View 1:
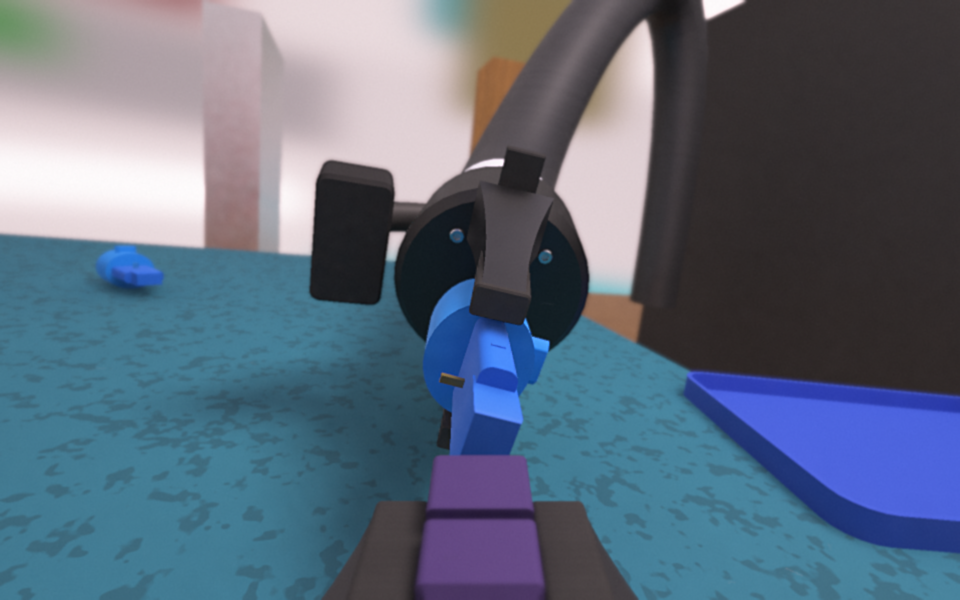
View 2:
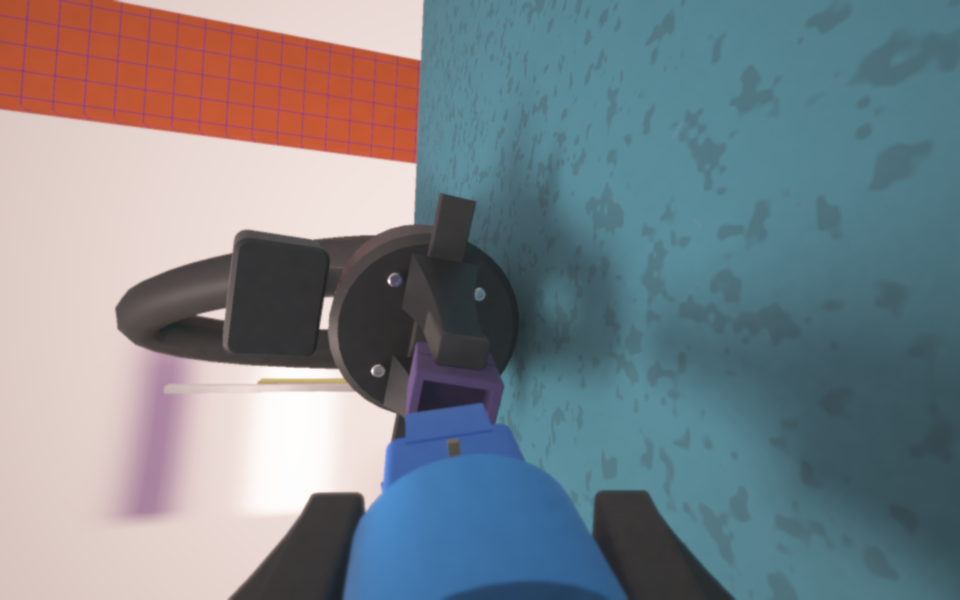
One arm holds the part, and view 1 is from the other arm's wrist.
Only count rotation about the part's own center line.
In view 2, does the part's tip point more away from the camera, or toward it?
away
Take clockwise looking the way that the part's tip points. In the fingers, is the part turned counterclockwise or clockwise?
counterclockwise
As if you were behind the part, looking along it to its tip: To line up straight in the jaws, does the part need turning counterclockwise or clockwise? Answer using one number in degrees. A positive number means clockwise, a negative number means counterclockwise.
+5
